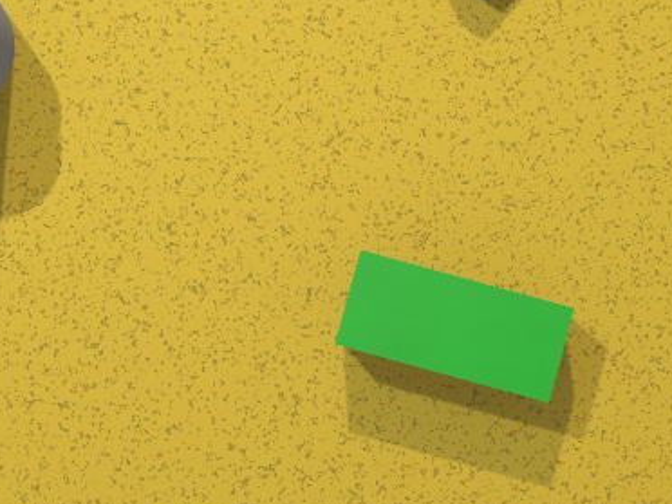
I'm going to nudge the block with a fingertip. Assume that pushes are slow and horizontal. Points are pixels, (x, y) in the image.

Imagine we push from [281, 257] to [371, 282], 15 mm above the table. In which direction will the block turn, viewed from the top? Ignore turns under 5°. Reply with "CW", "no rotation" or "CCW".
no rotation
